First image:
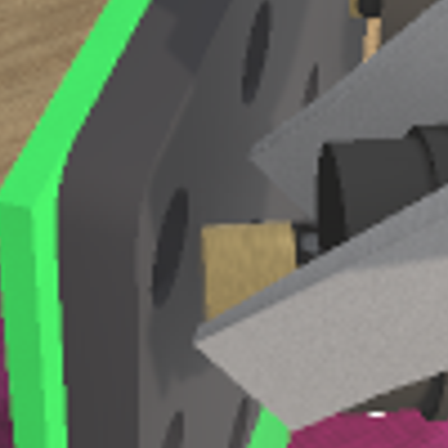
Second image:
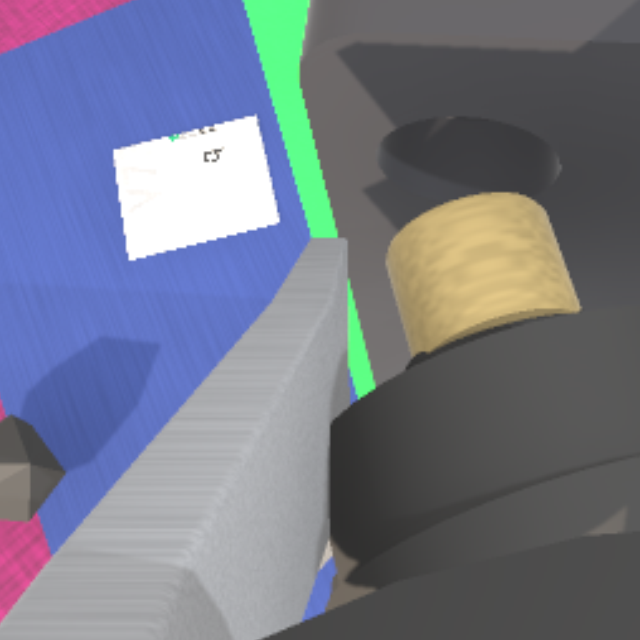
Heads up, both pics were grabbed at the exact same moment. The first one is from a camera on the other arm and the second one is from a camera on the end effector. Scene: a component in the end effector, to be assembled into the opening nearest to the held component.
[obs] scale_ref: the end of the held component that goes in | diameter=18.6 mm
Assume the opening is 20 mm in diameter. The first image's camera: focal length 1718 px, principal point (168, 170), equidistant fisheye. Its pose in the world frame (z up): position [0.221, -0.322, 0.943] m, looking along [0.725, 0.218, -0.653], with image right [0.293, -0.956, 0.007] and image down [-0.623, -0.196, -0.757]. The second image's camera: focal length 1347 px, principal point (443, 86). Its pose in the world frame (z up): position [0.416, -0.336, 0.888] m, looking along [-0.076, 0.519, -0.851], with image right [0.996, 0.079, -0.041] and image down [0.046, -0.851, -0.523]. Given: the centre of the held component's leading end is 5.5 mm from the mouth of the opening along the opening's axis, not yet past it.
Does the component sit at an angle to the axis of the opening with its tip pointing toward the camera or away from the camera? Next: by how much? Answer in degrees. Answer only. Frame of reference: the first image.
toward, 14°
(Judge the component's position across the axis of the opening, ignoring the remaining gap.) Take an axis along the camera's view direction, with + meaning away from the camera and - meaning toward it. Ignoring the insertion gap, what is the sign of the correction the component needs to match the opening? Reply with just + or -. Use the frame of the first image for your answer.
-
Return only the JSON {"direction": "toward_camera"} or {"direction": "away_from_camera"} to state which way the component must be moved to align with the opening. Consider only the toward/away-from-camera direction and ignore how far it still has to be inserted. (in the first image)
{"direction": "toward_camera"}
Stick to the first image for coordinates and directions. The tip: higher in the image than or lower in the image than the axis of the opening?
lower
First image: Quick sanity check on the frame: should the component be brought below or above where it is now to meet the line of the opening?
Above
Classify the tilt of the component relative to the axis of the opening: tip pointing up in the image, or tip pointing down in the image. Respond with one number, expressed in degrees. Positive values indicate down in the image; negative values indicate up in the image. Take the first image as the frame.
+15
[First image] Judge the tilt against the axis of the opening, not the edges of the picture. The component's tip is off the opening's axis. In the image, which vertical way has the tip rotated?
Down
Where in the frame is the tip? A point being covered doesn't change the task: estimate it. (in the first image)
(203, 284)
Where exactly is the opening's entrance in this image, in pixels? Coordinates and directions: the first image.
(170, 247)
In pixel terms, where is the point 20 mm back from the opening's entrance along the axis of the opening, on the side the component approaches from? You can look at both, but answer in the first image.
(294, 274)
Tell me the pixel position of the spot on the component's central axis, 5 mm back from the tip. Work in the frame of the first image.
(235, 283)
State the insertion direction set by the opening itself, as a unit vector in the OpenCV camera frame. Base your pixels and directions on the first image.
[-0.96, -0.20, 0.22]
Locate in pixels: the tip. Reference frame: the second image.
(465, 235)
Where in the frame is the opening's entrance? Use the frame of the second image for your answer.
(467, 163)
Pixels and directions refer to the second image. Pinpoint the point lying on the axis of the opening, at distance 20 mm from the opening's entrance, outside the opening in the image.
(454, 339)
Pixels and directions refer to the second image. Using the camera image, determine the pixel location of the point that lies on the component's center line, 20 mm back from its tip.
(519, 404)
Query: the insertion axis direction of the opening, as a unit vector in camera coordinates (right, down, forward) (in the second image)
[0.08, -0.85, 0.52]
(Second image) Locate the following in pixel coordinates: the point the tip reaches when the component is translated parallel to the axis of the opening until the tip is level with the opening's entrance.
(468, 190)
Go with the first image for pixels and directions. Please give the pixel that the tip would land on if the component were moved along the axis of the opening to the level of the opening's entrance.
(169, 277)
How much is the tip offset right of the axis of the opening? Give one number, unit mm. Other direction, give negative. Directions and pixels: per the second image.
+0.3
